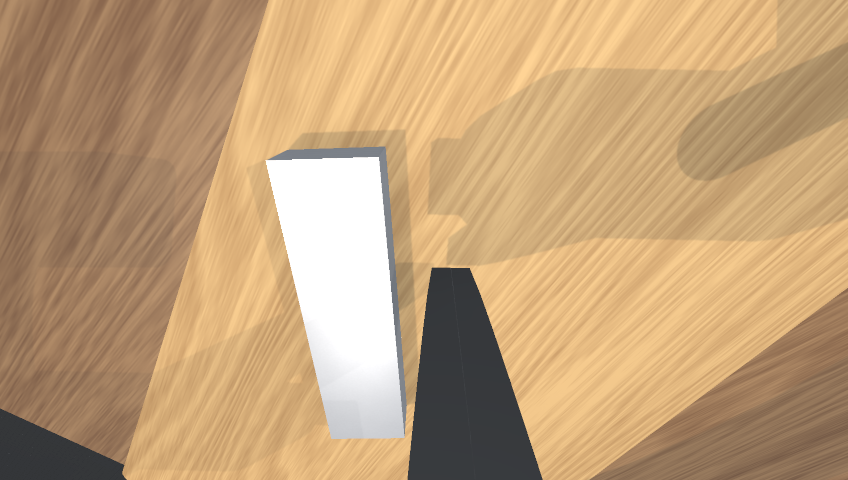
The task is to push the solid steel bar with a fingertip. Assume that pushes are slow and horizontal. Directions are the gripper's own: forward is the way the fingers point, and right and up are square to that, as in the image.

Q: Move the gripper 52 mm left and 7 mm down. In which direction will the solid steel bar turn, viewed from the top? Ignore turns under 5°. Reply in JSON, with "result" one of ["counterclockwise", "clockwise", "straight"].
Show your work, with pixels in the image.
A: The push goes from (449, 278) to (319, 289).
In the image, it goes mostly left.
The center of mass is at (354, 314). Projected to the push's height, it's at (352, 322).
The push's line passes above the center of mass.
Pushing left, above the center of mass, turns it counterclockwise.
Answer: {"result": "counterclockwise"}

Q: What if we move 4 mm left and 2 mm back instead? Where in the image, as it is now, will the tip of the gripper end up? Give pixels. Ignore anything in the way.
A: (438, 280)

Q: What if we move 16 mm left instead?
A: (408, 277)
